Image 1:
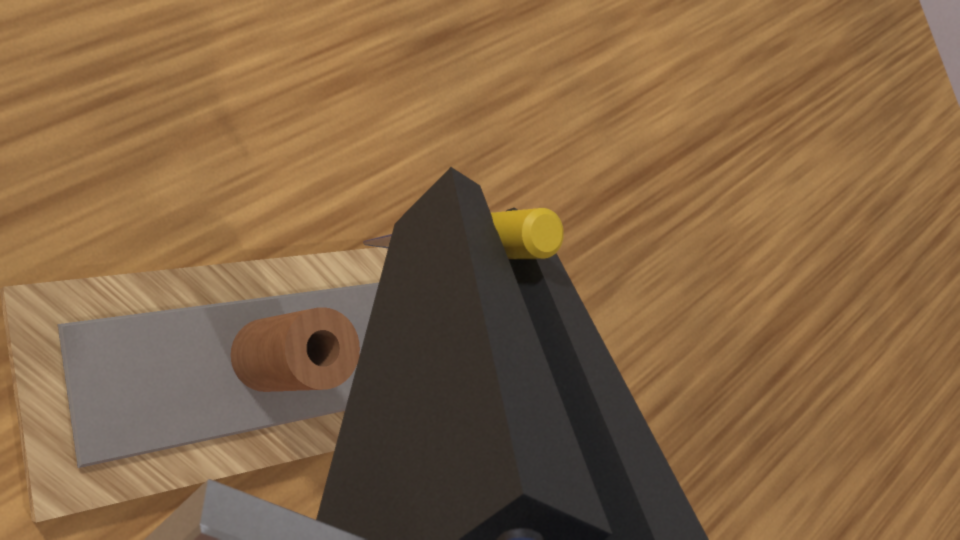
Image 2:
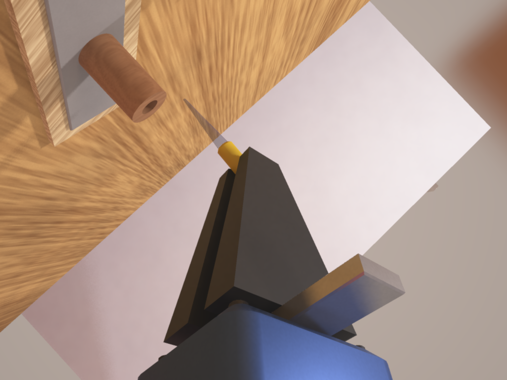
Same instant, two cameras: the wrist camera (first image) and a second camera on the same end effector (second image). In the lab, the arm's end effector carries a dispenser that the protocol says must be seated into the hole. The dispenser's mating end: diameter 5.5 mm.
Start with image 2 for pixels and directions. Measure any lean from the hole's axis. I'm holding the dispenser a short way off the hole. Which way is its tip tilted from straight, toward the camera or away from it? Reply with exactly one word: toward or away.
away

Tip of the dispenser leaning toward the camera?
No

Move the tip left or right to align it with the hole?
Left

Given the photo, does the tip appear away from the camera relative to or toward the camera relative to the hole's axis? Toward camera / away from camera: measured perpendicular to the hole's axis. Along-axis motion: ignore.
Away

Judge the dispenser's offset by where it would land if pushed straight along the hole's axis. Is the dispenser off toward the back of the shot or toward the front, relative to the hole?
Toward the back

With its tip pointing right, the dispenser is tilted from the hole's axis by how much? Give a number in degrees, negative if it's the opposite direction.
3

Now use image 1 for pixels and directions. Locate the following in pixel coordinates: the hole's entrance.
[323, 348]

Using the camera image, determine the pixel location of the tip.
[365, 242]

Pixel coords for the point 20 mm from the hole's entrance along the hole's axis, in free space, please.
[367, 343]

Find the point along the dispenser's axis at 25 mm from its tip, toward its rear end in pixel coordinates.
[415, 240]

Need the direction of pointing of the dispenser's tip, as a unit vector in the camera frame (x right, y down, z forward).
[-0.50, 0.00, 0.86]

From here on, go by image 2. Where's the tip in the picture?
[184, 99]

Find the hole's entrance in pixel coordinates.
[149, 107]

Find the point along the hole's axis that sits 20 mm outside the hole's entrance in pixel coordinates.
[183, 143]

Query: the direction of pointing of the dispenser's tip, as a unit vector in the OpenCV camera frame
[-0.63, -0.76, 0.16]

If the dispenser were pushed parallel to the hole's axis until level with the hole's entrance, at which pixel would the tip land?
[183, 98]

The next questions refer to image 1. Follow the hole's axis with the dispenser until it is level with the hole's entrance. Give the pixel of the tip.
[364, 243]

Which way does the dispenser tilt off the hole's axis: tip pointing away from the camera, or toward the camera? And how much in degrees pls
6° away

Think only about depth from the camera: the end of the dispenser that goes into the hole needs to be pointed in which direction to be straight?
Toward the camera
